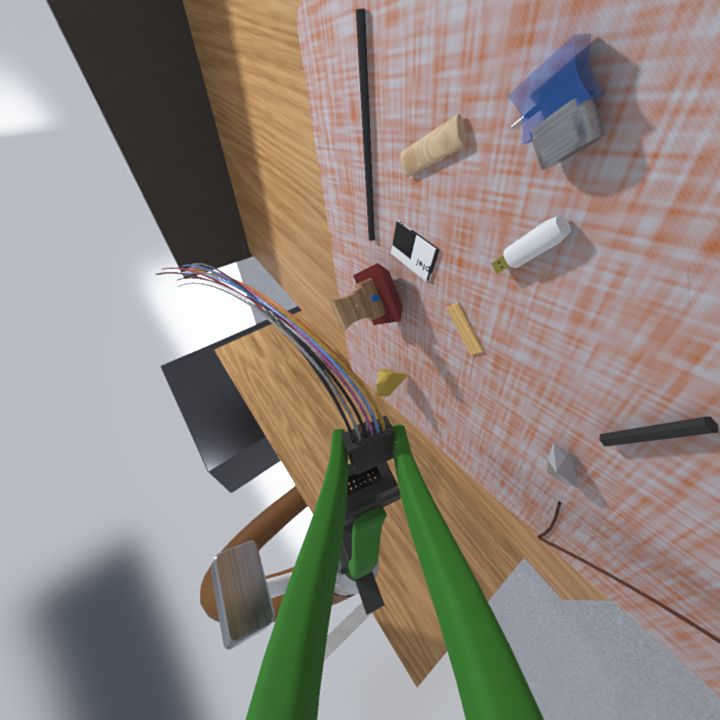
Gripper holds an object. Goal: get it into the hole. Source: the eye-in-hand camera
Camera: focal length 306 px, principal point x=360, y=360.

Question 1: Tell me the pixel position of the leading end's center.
x=372, y=459

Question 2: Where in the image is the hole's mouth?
x=362, y=479

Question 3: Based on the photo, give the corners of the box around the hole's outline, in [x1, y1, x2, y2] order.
[341, 464, 383, 495]

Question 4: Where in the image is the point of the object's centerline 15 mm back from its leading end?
x=369, y=441

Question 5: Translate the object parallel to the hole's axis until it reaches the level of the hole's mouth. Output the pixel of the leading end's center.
x=372, y=473

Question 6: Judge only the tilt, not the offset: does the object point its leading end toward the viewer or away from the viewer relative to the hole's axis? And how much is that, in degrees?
7 degrees toward

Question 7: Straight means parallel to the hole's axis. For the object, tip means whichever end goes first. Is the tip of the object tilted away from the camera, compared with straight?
No

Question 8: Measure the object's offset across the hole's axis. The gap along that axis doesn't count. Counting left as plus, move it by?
5.5 mm

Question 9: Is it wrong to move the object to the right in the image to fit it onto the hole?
Yes

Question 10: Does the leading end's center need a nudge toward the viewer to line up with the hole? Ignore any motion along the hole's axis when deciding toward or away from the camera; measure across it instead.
Yes

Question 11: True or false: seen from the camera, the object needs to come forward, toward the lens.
True

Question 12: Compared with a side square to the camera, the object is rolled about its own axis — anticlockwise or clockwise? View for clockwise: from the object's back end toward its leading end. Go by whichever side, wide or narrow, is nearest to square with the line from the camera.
Anticlockwise

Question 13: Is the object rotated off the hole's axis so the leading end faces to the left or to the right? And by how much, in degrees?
2 degrees right

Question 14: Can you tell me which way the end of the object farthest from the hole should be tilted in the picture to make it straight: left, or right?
Right

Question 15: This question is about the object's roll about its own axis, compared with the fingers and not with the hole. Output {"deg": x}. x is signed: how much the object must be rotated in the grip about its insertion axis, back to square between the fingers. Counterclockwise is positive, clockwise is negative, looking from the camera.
{"deg": -20}

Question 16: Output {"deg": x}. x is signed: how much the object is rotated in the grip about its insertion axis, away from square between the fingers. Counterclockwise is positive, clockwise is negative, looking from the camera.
{"deg": 20}
